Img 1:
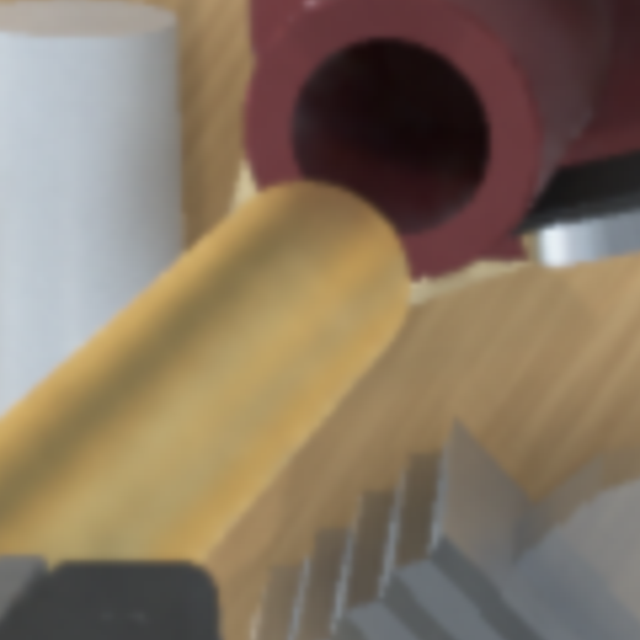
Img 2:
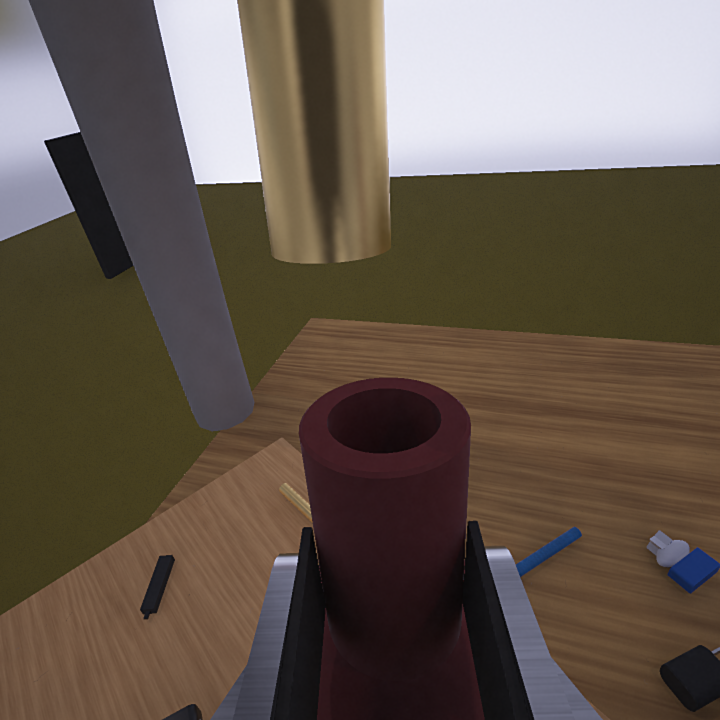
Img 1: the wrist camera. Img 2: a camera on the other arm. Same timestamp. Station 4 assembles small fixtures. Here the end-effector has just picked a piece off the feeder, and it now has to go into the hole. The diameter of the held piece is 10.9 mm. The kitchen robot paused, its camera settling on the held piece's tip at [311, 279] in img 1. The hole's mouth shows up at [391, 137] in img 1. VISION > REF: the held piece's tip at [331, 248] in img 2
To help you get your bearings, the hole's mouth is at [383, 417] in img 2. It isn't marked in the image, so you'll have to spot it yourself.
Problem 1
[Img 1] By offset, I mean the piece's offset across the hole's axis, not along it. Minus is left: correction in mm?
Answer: 2 mm
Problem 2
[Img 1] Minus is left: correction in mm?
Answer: 2 mm
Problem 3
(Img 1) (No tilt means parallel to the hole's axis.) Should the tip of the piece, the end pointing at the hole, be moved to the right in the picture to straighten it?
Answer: No
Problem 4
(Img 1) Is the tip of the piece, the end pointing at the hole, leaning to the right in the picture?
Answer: Yes
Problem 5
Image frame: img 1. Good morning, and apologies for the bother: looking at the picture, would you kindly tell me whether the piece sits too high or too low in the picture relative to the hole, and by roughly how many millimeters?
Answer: Too low, by 4 mm
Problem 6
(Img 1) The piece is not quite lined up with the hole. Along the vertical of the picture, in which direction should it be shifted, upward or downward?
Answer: Upward
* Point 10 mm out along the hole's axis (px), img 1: [358, 174]
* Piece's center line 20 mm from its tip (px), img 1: [218, 373]
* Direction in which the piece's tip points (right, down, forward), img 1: [0.05, -0.33, 0.94]
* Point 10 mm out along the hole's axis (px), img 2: [378, 328]
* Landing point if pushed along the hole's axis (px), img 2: [346, 406]
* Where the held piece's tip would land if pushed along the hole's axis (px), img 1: [369, 210]
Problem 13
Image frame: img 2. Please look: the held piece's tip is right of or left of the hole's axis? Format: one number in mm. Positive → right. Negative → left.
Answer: -4
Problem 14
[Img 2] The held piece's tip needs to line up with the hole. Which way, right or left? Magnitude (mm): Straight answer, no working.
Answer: 4 mm right
